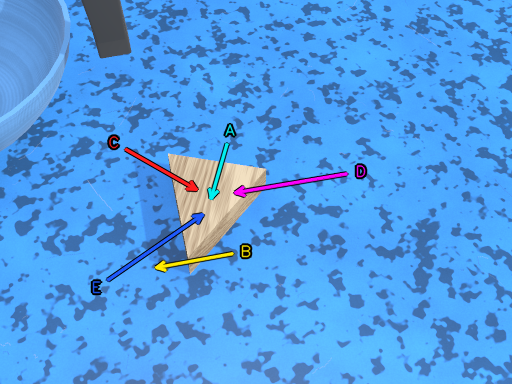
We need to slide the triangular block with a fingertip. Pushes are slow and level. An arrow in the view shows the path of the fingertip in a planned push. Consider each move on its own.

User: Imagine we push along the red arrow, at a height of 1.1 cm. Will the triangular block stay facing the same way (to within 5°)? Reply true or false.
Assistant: false

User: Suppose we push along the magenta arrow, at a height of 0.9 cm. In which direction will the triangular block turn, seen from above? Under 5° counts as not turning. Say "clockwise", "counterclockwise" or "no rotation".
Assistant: counterclockwise

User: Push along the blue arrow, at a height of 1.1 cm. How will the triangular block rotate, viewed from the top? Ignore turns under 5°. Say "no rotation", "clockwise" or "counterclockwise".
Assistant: counterclockwise
